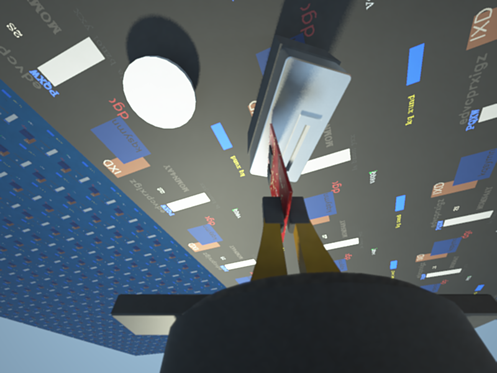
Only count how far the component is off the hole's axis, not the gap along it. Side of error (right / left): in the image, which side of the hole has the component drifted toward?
Left

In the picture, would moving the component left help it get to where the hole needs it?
No

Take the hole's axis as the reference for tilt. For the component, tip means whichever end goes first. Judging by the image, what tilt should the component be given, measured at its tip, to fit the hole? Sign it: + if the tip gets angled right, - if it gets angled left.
3°

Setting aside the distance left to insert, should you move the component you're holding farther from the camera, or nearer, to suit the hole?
Farther

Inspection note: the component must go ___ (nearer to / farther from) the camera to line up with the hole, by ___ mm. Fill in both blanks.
Farther from, 8.5 mm

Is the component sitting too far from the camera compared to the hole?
No

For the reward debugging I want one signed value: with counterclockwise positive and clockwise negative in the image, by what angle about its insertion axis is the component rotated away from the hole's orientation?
14°
